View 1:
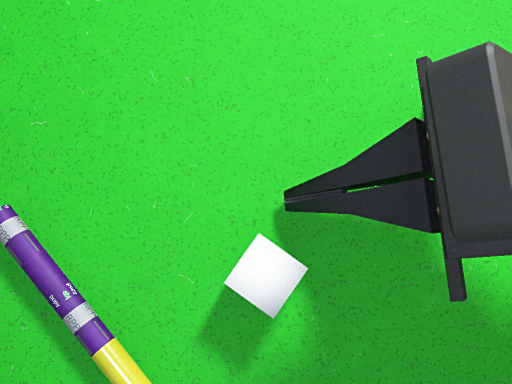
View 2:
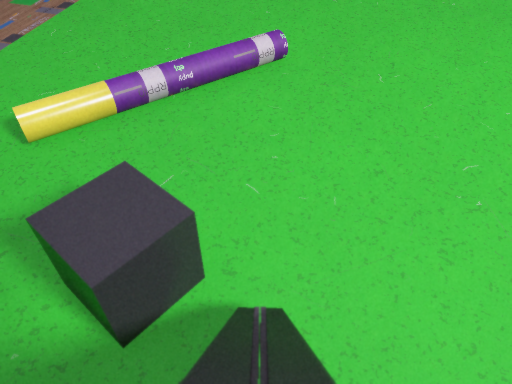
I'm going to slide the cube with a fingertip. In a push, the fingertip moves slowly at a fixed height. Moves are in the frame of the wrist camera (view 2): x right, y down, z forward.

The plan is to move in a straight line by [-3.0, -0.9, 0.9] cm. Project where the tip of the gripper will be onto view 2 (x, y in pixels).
[160, 280]

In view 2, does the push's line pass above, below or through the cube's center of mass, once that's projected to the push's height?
Through it

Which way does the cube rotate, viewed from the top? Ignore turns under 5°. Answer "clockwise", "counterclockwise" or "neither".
neither
